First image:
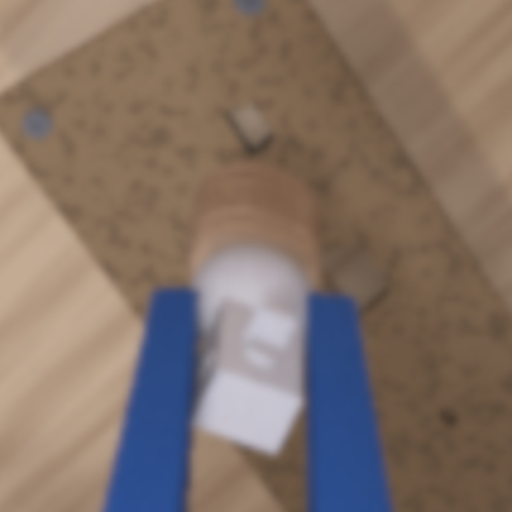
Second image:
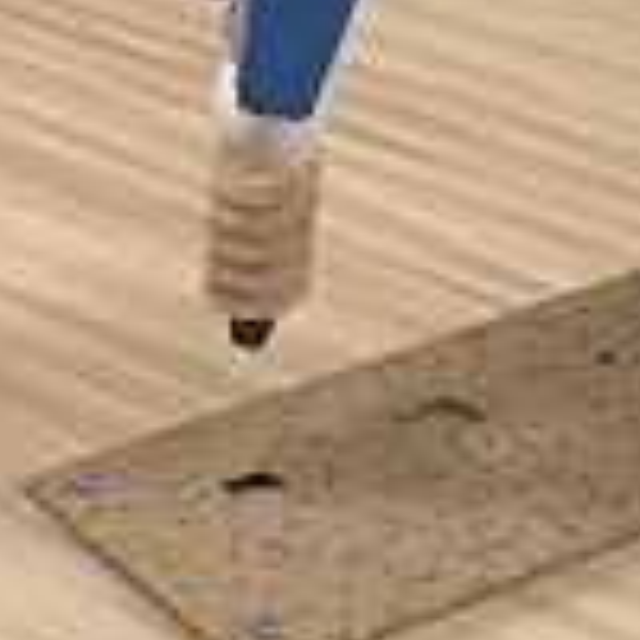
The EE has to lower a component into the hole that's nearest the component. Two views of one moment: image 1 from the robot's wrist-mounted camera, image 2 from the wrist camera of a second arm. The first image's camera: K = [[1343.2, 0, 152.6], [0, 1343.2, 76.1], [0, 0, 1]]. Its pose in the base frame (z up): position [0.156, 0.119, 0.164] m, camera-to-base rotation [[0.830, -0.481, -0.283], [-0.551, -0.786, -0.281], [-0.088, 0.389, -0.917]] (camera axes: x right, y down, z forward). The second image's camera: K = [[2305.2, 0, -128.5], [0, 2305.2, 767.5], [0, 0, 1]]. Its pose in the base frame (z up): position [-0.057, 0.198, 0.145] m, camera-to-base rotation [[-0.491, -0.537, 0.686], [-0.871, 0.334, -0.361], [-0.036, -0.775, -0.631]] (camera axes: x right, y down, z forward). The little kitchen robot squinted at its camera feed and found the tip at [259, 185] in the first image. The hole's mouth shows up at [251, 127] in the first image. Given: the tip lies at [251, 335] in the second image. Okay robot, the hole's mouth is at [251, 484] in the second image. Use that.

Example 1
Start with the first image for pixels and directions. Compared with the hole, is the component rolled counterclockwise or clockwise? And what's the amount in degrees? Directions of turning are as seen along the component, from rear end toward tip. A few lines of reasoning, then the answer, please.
Across its tip, its midline runs from [233, 175] to [285, 194]
Matched to the hole, that would run from [244, 163] to [273, 206]
So it's rolled about 37° counterclockwise
So: Counterclockwise, 37°

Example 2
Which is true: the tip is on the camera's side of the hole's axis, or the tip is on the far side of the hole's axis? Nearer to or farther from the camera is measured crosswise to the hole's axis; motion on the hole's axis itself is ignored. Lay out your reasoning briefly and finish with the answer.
The first image: tip at [259, 185], hole at [251, 127]
The second image: tip at [251, 335], hole at [251, 484]
Let g be the gap along the axis, d the offset away from the first image's camera, and s the offset to the right in the first image
s ≈ 1.2 mm
In the first image it looks 6.6 mm out along the axis: 0.42 g + 0.91 d - 0.01 s = 6.6
In the second image it looks 15.8 mm out along the axis: 0.85 g + 0.05 d + 0.53 s = 15.8
Solving: g = 17.9 mm, d = -1.0 mm
So: Camera's side
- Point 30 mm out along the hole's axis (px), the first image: [246, 244]
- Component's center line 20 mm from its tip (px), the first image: [254, 275]
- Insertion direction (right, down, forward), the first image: [0.09, -0.39, 0.92]
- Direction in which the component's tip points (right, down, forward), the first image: [0.10, -0.39, 0.91]
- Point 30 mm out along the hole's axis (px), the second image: [271, 236]
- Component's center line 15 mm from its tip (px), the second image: [262, 205]
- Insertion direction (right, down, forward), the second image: [0.04, 0.77, 0.63]
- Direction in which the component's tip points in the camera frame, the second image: [0.03, 0.77, 0.64]
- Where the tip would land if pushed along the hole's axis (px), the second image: [240, 478]
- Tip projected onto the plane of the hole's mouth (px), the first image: [261, 120]
